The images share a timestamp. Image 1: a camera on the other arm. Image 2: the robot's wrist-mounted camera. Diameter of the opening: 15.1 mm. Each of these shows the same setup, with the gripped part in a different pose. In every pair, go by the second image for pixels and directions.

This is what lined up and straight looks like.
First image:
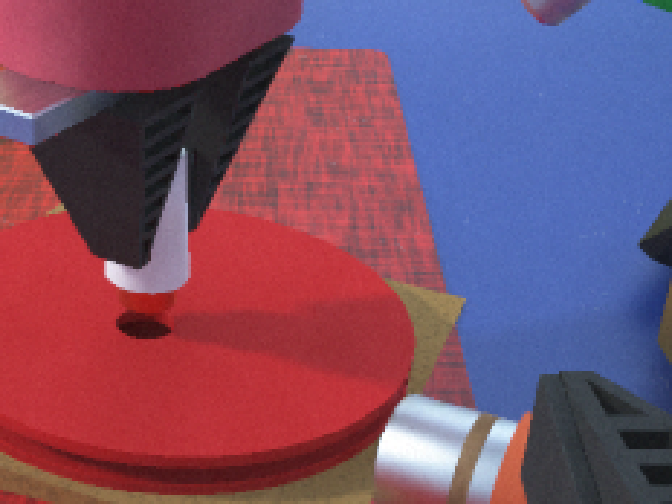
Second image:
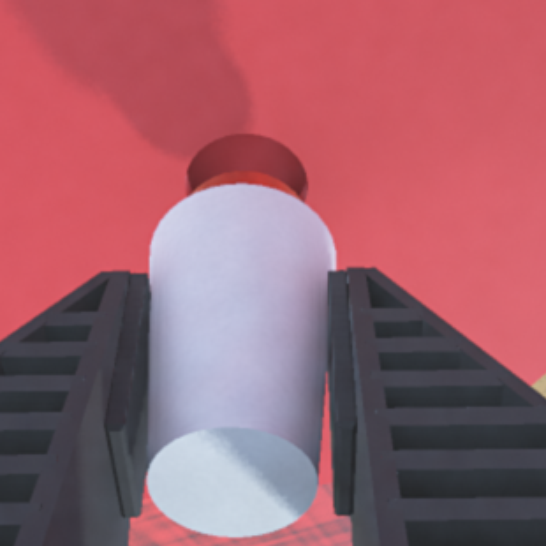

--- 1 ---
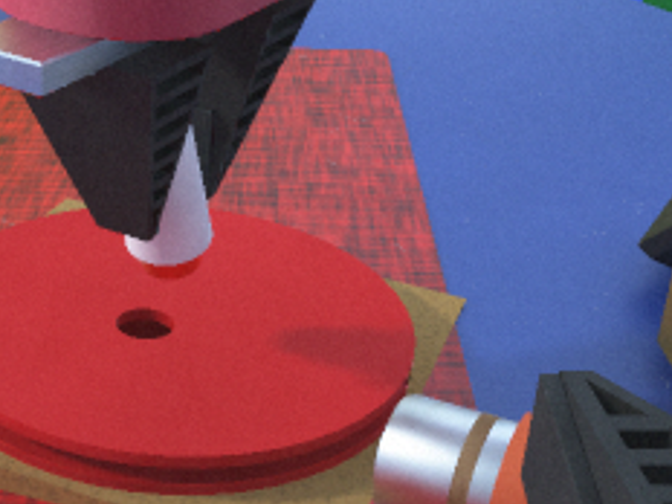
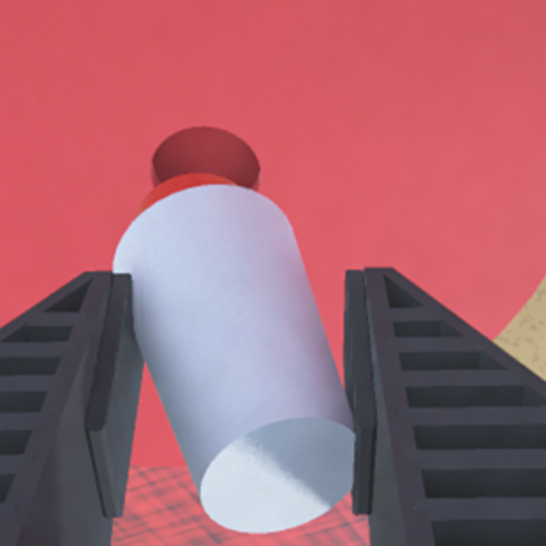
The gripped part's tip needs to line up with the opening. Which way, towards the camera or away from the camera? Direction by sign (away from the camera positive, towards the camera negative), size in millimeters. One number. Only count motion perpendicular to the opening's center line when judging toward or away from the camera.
+6
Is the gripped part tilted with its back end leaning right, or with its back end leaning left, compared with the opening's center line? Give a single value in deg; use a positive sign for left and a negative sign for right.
-16
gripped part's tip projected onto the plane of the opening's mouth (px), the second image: [201, 133]

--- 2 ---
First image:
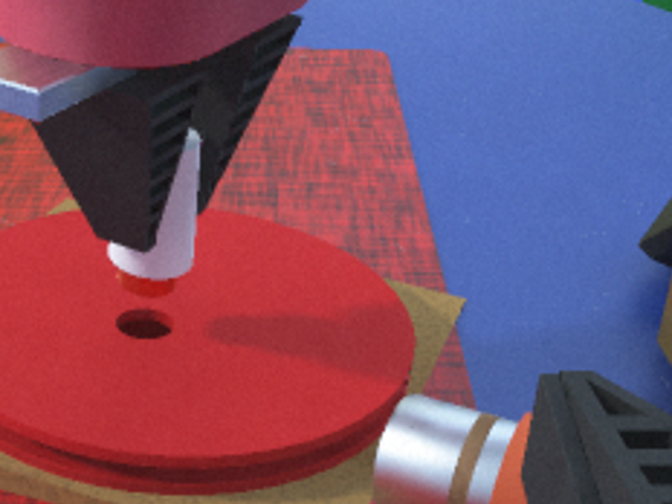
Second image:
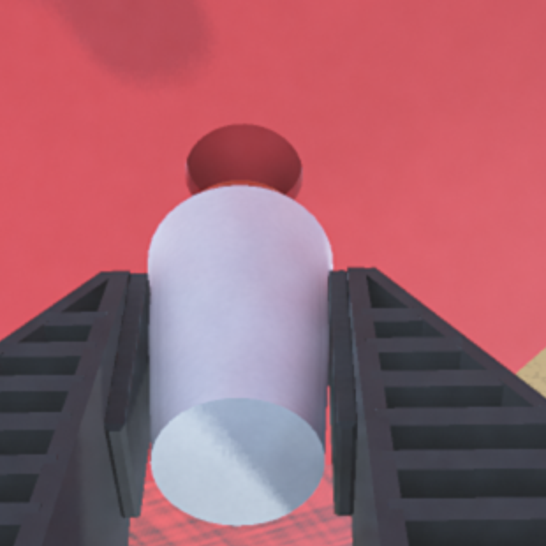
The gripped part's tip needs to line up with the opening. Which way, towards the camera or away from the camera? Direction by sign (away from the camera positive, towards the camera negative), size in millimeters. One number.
0
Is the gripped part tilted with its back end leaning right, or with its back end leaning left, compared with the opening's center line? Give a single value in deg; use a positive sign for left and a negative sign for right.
-1
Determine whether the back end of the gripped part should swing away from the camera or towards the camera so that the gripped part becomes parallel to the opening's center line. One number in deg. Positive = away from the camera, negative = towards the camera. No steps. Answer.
+6
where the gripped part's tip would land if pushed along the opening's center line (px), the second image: [243, 175]

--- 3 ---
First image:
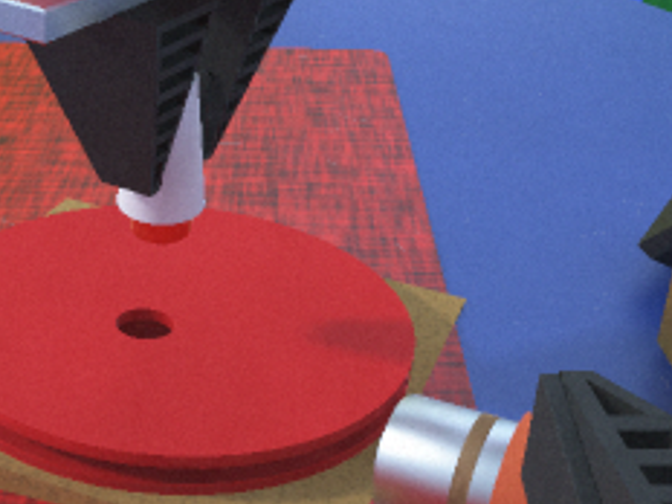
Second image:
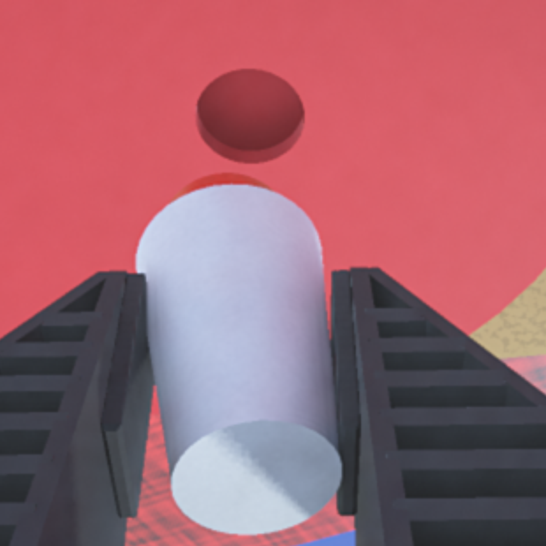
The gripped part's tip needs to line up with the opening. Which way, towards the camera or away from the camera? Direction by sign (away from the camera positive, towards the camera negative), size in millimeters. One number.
+2
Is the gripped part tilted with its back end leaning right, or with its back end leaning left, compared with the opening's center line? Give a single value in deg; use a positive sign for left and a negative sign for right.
-6
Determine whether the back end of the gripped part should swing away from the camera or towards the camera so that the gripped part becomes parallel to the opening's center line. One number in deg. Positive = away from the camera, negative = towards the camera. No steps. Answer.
+2
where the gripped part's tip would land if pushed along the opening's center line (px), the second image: [232, 106]

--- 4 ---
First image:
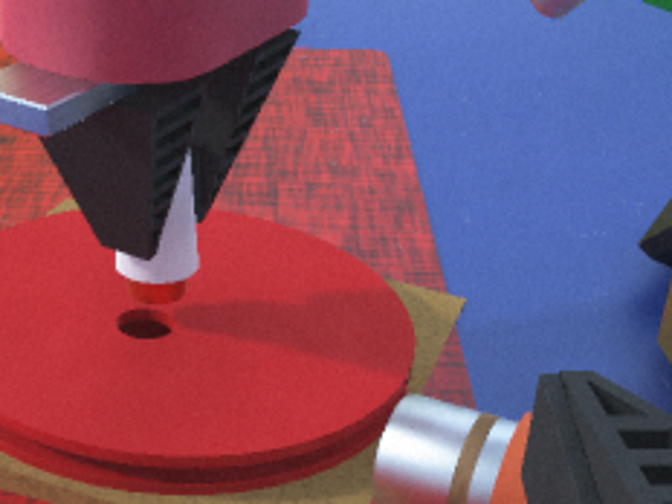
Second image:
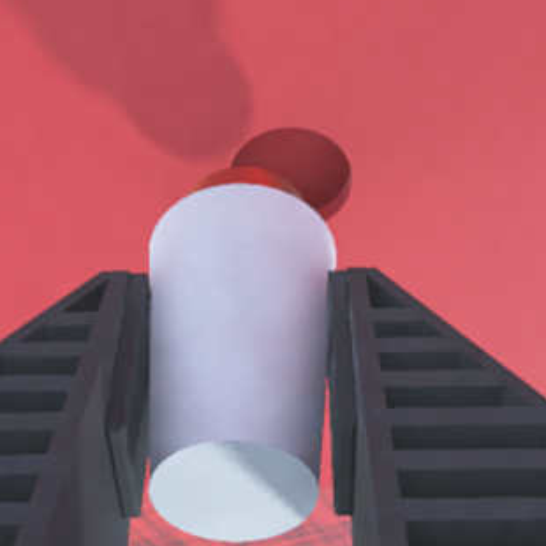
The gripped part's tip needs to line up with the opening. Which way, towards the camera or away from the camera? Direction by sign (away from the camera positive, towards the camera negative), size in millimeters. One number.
0
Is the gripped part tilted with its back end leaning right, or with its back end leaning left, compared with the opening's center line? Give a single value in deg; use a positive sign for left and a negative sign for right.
0
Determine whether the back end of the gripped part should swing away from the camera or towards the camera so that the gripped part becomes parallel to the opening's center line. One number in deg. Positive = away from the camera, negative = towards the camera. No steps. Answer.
-3
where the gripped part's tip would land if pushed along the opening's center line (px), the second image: [245, 182]
